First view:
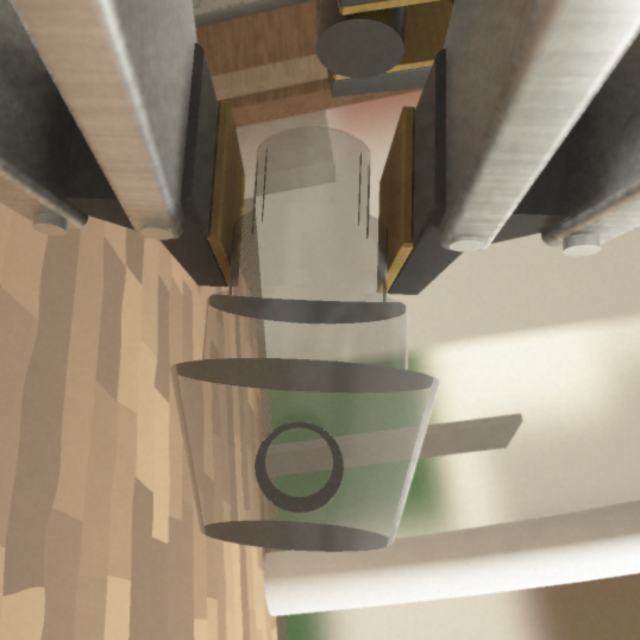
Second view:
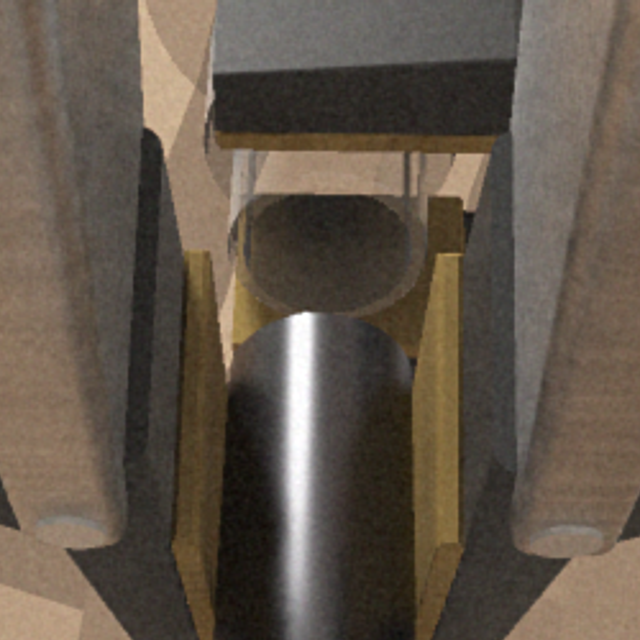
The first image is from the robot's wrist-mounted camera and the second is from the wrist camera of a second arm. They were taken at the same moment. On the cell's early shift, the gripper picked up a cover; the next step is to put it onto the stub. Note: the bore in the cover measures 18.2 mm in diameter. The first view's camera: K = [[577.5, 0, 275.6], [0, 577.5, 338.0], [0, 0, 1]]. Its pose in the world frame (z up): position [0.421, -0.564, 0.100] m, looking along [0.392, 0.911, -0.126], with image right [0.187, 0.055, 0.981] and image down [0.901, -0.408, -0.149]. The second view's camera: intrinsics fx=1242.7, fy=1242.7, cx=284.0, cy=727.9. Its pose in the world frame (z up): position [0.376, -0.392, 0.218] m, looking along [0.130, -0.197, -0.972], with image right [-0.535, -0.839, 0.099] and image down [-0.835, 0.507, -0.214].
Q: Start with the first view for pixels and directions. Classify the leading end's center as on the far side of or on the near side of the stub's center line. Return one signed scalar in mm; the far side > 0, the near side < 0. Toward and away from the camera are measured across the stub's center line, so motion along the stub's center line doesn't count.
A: -0.6
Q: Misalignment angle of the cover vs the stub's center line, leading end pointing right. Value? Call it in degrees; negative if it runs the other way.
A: -3
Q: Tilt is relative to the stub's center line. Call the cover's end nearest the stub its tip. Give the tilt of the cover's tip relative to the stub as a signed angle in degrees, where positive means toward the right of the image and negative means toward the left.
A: -3°
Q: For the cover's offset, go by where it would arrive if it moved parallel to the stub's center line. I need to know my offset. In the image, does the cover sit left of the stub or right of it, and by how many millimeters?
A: Left of it, 7.0 mm
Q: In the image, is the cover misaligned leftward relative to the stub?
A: Yes
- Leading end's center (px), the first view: [313, 156]
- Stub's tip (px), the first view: [359, 50]
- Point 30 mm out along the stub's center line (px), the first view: [347, 192]
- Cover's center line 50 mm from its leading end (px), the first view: [301, 421]
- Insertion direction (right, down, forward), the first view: [0.10, -0.98, 0.18]
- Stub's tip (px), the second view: [319, 380]
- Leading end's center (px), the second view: [327, 254]
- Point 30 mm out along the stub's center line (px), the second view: [324, 157]
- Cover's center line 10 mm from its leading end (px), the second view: [329, 185]
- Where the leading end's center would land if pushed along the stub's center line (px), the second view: [324, 428]
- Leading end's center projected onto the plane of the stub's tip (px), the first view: [324, 46]
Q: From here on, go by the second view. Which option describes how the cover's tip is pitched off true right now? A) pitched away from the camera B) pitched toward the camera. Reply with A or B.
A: A
